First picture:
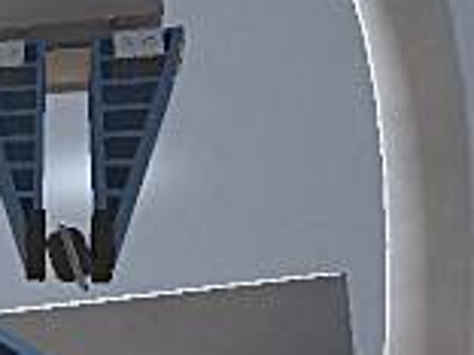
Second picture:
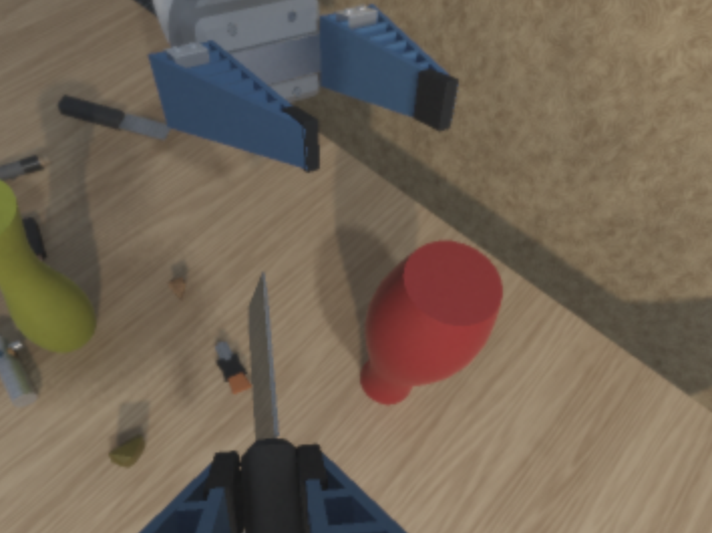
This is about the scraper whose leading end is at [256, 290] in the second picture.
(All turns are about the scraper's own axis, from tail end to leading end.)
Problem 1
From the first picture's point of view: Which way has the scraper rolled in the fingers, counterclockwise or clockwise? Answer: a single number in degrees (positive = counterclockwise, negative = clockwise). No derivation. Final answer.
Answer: +18.5

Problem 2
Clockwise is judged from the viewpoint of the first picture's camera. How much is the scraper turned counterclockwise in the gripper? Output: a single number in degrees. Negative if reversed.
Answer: +18.5

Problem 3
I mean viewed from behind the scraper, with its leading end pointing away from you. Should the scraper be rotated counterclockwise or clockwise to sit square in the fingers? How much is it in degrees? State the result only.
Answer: 18.5° counterclockwise

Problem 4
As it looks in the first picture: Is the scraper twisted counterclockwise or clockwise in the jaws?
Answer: Counterclockwise
